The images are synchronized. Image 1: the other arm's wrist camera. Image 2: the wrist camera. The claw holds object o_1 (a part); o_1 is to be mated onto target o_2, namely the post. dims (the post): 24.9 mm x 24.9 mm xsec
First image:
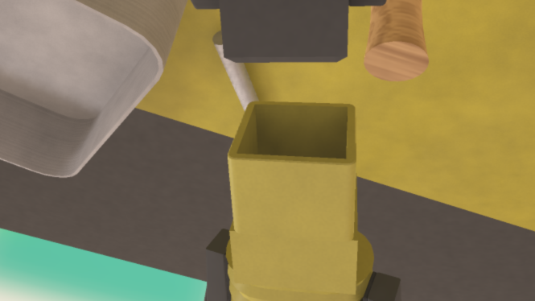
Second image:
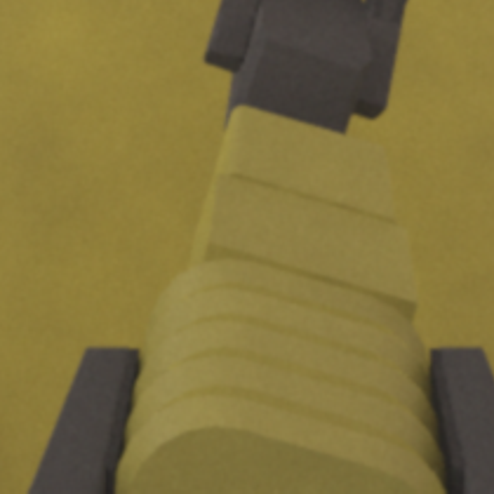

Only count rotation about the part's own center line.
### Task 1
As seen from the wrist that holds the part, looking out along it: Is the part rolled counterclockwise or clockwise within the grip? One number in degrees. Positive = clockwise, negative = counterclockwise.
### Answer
+16
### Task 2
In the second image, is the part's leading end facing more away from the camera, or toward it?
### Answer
away
